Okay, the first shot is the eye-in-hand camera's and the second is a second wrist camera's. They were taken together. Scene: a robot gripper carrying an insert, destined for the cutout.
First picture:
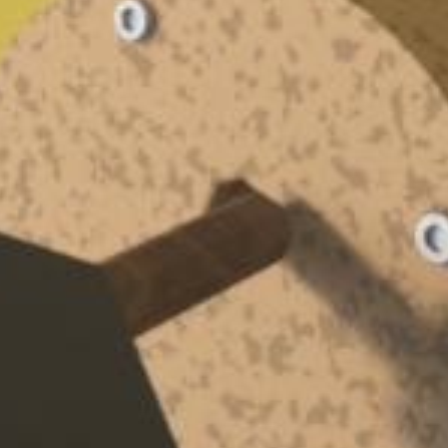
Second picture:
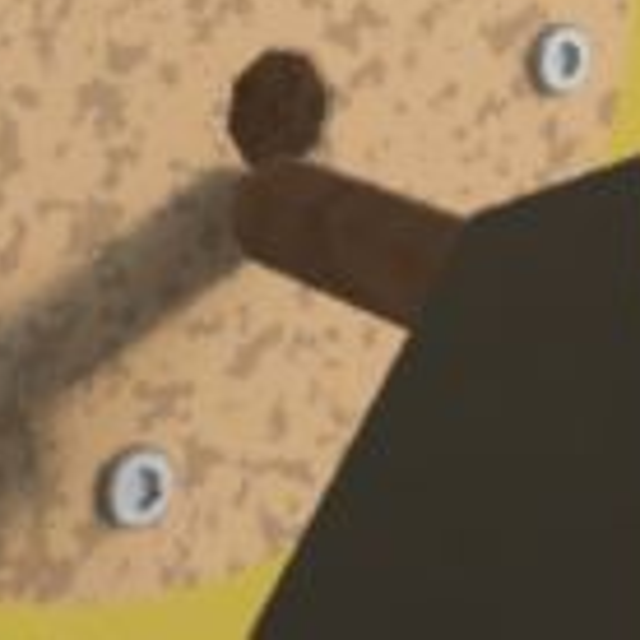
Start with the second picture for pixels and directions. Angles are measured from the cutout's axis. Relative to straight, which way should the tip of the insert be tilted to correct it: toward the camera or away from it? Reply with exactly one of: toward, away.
toward
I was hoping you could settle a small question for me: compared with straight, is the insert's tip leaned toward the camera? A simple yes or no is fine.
No
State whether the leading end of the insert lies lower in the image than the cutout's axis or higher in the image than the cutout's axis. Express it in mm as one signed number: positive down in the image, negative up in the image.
+6.6
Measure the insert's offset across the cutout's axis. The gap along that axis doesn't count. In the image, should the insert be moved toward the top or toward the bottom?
Top
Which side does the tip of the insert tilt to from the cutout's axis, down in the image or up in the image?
up
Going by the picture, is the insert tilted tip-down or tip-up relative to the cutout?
tip-up
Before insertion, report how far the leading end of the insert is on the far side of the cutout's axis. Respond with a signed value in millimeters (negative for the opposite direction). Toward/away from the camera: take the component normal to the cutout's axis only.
-1.5
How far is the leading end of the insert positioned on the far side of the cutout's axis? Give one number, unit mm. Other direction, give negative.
-1.5
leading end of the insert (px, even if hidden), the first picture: [263, 227]
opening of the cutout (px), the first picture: [235, 219]
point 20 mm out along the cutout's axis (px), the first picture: [115, 241]
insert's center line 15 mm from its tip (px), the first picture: [186, 265]
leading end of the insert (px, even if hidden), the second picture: [276, 208]
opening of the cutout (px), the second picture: [281, 111]
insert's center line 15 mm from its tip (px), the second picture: [377, 249]
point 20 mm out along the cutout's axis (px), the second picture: [456, 140]
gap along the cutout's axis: 3.8 mm
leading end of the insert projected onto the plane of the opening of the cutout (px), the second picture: [244, 202]
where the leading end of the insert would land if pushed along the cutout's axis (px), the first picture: [285, 223]
